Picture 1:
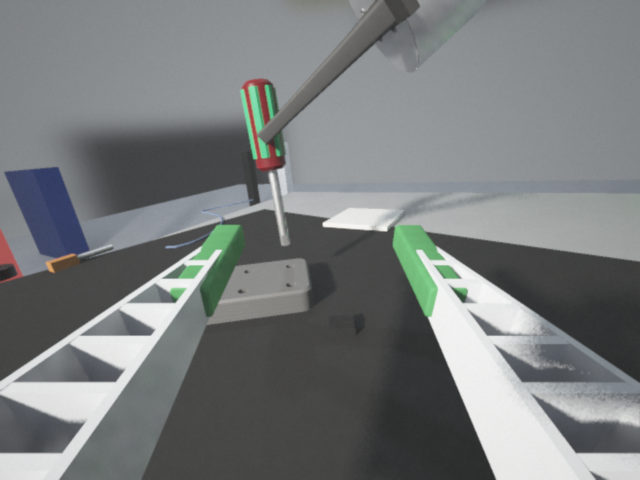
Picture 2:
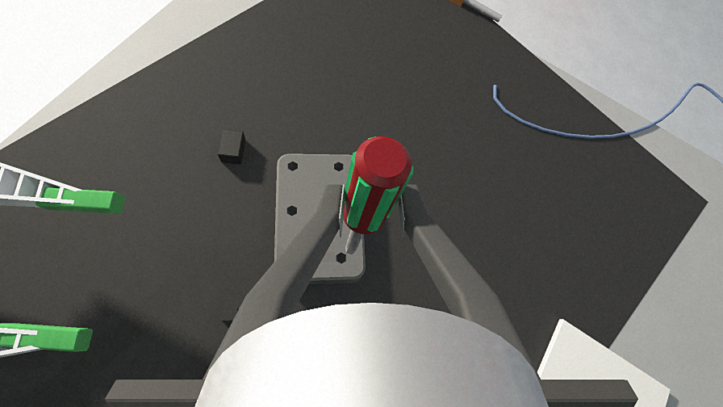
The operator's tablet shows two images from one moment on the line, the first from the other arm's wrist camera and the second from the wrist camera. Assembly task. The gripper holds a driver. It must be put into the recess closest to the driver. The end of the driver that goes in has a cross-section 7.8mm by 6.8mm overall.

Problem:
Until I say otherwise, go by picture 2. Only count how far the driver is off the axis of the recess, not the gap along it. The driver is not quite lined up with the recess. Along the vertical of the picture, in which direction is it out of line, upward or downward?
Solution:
Upward

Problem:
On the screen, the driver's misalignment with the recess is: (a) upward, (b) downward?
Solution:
(a) upward

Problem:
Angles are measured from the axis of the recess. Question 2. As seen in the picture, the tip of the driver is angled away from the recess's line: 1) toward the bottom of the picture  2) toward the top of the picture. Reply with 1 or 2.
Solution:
1

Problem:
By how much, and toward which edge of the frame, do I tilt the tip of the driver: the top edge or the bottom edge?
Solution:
2° toward the top edge

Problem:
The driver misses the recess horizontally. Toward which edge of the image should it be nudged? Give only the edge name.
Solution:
left
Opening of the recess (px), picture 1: (290, 266)
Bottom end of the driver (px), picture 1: (285, 244)
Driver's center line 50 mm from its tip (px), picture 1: (275, 187)
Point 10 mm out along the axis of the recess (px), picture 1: (288, 255)
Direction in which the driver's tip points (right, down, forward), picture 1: [0.13, 0.94, 0.32]
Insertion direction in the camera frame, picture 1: [0.09, 0.94, 0.33]
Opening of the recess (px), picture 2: (341, 257)
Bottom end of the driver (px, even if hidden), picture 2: (350, 249)
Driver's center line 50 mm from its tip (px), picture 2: (359, 224)
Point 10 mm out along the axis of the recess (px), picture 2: (342, 254)
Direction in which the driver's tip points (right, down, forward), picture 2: [-0.16, 0.39, 0.91]
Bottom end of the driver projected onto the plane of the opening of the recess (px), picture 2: (348, 255)
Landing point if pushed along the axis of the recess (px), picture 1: (288, 264)

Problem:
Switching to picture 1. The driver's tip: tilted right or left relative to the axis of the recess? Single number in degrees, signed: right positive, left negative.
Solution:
2

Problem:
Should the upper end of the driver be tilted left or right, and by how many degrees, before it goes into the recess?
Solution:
Right, 2 degrees

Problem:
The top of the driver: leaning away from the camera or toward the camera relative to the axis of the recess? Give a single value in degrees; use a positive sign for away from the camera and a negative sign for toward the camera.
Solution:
1
